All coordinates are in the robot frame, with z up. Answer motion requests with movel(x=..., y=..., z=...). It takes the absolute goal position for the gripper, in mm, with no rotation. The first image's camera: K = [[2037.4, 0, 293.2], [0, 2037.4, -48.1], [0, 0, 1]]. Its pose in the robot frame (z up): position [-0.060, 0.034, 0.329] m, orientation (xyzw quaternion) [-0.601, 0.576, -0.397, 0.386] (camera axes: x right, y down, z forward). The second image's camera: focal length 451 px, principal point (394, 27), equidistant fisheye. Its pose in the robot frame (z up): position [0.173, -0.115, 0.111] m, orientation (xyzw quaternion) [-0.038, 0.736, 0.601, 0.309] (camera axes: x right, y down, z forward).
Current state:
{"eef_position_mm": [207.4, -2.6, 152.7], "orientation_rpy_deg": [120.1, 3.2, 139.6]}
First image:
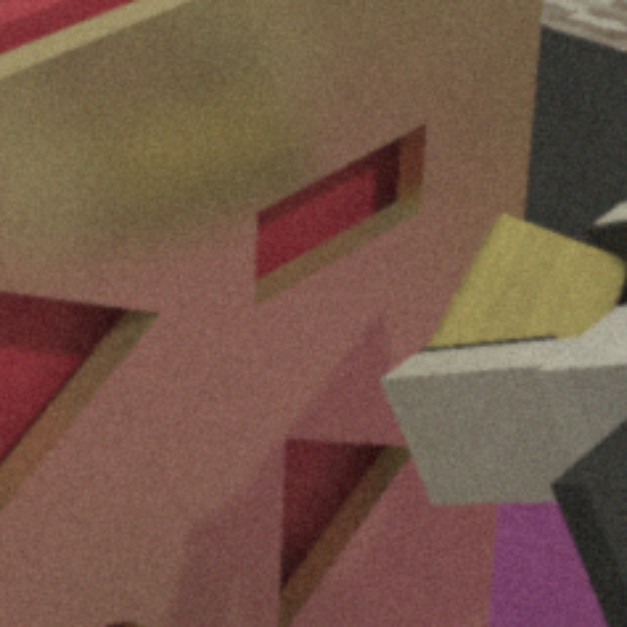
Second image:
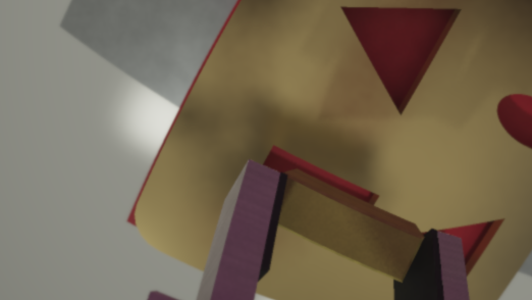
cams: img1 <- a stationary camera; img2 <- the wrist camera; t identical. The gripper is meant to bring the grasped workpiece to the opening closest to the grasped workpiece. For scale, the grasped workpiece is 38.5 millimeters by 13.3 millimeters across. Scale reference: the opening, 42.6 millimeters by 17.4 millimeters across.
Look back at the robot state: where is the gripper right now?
[207.4, -2.6, 152.7]
